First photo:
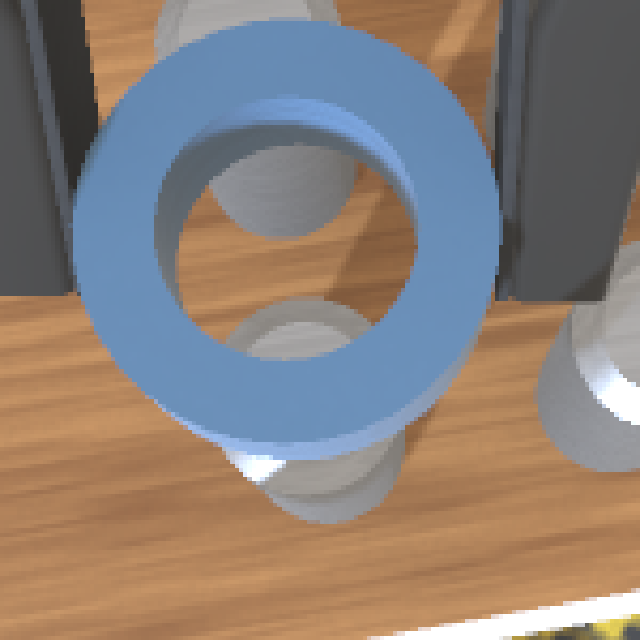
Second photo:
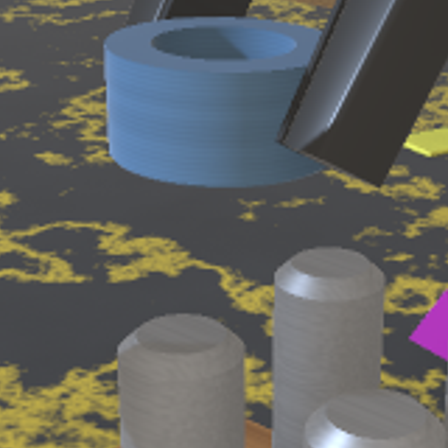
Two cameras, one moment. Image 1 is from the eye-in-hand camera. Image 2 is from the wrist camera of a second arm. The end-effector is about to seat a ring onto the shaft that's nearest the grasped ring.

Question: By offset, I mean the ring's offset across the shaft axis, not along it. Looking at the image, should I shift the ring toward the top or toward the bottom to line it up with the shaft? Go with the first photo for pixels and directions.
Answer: Shift it toward the bottom of the image.
